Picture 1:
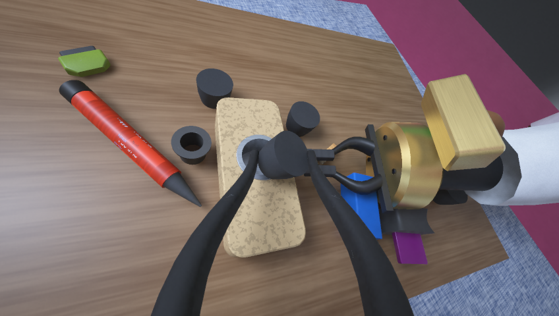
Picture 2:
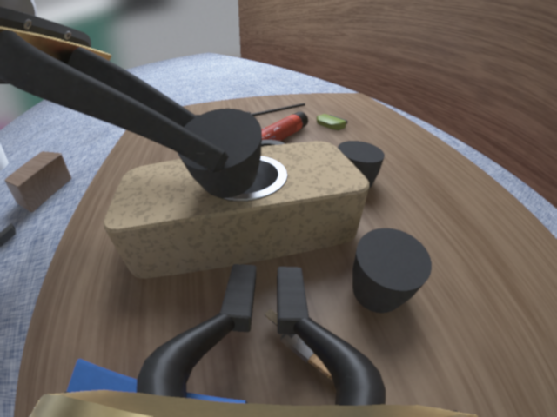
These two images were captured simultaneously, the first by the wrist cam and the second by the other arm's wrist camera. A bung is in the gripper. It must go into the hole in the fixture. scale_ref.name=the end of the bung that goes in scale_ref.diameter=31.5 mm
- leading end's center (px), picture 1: [271, 163]
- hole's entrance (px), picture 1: [261, 156]
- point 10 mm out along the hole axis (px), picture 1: [265, 150]
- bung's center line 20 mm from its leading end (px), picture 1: [288, 154]
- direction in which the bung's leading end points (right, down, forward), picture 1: [-0.64, 0.31, 0.70]
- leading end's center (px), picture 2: [228, 173]
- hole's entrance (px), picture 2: [245, 174]
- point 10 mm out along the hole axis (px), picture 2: [244, 156]
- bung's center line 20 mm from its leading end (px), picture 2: [220, 143]
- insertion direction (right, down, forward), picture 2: [0.01, 0.78, 0.63]
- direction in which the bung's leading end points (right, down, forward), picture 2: [0.02, 0.49, 0.87]
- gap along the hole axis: 4.9 mm
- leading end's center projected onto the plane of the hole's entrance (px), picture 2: [229, 182]
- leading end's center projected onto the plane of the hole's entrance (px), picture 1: [269, 165]

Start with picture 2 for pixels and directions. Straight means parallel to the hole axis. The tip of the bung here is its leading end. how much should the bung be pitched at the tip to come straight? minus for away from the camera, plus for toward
+21°

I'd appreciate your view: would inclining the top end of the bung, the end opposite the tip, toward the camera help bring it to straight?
No

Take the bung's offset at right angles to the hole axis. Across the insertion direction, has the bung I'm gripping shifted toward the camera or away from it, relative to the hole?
It has shifted toward the camera.

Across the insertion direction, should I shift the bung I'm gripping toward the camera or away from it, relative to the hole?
I should shift it away from the camera.

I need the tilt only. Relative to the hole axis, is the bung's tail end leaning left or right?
left
